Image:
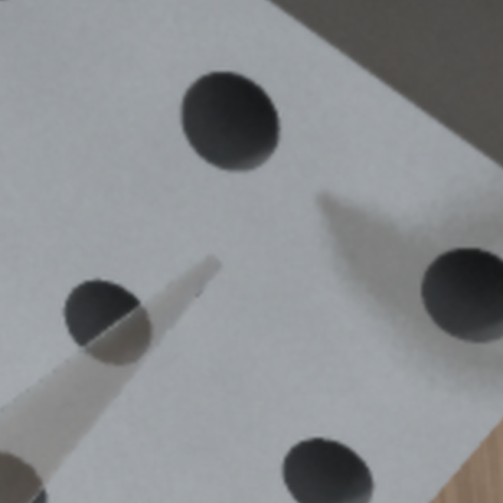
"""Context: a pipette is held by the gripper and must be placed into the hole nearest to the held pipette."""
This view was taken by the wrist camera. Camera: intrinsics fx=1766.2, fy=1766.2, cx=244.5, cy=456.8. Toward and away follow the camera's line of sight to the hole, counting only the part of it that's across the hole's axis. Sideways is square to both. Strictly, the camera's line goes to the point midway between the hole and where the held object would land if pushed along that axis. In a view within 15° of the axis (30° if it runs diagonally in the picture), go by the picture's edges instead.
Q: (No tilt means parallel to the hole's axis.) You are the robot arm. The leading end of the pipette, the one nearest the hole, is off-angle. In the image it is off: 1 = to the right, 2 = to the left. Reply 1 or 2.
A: 1

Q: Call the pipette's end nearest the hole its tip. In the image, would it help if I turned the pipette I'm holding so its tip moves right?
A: No

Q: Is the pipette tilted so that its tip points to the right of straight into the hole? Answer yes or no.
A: yes

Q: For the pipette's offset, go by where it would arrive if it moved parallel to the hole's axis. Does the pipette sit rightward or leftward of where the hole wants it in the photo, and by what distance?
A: Rightward, 9.5 mm

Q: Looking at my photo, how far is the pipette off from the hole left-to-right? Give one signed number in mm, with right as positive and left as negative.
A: +9.5 mm

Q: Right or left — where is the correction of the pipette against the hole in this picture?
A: Left

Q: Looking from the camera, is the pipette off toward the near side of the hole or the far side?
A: Far side

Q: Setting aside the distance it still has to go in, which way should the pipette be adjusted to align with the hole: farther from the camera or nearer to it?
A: Nearer

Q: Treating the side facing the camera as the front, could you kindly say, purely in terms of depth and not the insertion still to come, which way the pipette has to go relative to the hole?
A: Toward the front

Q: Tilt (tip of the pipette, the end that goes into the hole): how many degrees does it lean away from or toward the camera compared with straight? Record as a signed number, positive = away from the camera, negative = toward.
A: -11°

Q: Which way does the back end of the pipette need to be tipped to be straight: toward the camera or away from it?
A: The back end needs to be tipped toward the camera.
